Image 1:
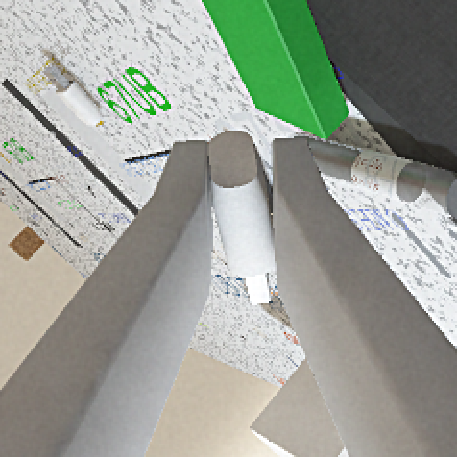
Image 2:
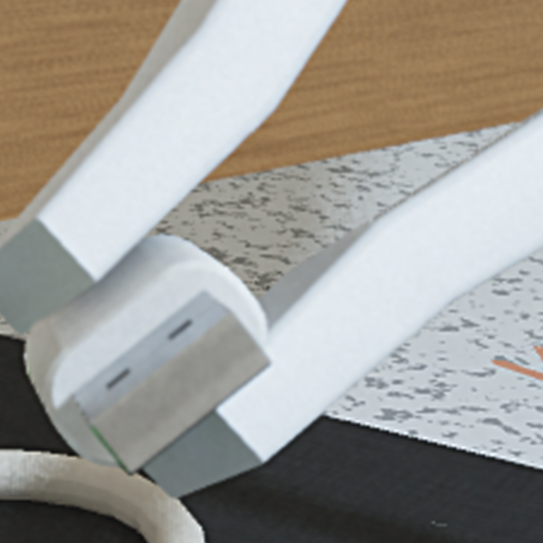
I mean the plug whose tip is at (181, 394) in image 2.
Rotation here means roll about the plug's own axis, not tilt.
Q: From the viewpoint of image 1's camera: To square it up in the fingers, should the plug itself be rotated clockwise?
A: yes
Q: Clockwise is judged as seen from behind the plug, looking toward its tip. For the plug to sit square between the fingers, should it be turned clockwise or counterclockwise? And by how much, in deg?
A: clockwise, 5 degrees
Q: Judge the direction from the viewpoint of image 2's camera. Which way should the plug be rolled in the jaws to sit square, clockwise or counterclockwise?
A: counterclockwise
